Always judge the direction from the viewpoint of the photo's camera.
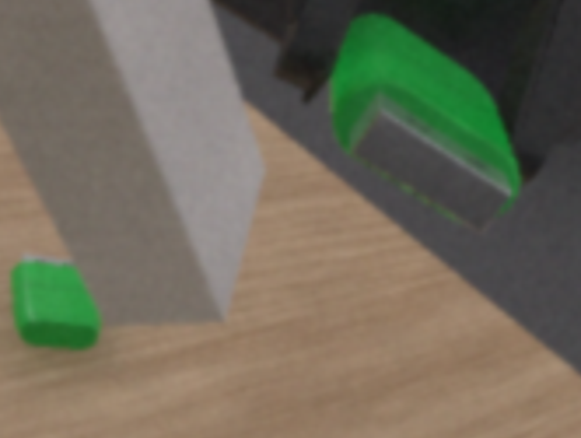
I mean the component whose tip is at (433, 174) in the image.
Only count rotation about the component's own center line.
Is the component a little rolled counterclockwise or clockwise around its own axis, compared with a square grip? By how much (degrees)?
Clockwise, 10 degrees
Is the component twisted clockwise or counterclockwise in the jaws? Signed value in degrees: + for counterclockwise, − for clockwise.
-10
